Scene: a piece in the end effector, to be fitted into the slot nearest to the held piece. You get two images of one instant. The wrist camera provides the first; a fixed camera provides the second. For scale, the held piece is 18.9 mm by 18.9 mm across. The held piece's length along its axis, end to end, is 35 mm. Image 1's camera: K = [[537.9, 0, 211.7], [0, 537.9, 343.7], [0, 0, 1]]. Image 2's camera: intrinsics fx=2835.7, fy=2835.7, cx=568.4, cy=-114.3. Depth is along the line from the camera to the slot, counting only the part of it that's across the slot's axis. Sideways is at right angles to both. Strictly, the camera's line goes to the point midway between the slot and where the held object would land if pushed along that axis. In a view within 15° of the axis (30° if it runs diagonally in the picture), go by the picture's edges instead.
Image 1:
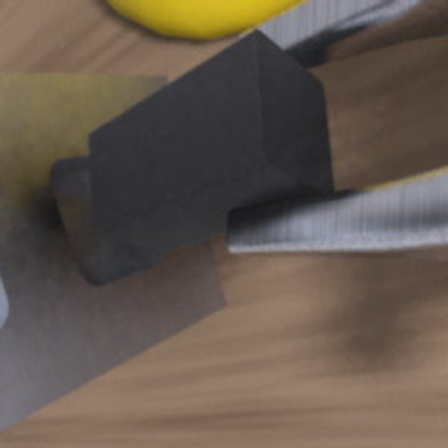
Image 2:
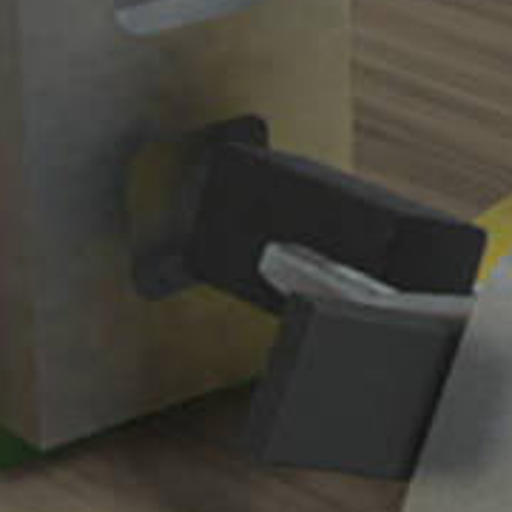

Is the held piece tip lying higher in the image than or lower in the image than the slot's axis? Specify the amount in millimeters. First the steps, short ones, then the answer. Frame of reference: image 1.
Tip at x=132, y=195, slot at x=112, y=216
Gap along the axis ≈ 7.2 mm
Pushed straight in, it lands at x=106, y=203
Its miss has a component of 14.1 px up in the image
Scale that way ≈ 5.44 px/mm
Offset = 14.1 / 5.44 = 2.6 mm
Final answer: higher, 2.6 mm
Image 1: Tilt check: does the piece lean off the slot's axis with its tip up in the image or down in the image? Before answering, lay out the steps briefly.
Tip at x=132, y=195
30 mm back along its center line: x=267, y=132
If it were straight, that would be at x=271, y=150
The difference has a component of 18.5 px up in the image
At about 7.15 px/mm, that's 18.5 / 7.15 = 2.6 mm
Its rear end leans asin(2.6 / 30) = 5° that way, so its tip points down in the image
Final answer: down
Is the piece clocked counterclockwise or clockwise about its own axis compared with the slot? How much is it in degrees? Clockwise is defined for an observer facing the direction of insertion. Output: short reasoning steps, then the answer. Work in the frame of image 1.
Across its tip, its midline runs from x=129, y=146 to x=134, y=245
Matched to the slot, that would run from x=113, y=143 to x=150, y=245
So it's rolled about 24° clockwise
Final answer: clockwise, 24°
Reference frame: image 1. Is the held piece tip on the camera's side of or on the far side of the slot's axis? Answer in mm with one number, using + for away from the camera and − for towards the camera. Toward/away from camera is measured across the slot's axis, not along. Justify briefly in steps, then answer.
Image 1: tip at x=132, y=195, slot at x=112, y=216
Image 2: tip at x=246, y=214, slot at x=201, y=206
Let g be the gap along the axis, d the offset away from image 1's camera, and s the offset downward in image 1
s ≈ -2.6 mm
In image 1 it looks 4.7 mm out along the axis: 0.69 g + 0.72 d + 0.01 s = 4.7
In image 2 it looks -1.9 mm across the axis (down is positive): 0.76 d + 0.65 s = -1.9
Solving: g = 7.1 mm, d = -0.3 mm
Final answer: -0.3
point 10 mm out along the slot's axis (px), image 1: x=148, y=205
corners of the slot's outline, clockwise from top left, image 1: x=42, y=160, x=135, y=149, x=167, y=261, x=86, y=292
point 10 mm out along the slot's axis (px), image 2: x=243, y=228
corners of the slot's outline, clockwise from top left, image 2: x=126, y=148, x=268, y=107, x=272, y=261, x=132, y=307
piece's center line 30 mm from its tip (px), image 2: x=396, y=279
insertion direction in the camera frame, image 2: [-0.66, -0.22, 0.72]
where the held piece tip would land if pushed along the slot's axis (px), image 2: x=216, y=198
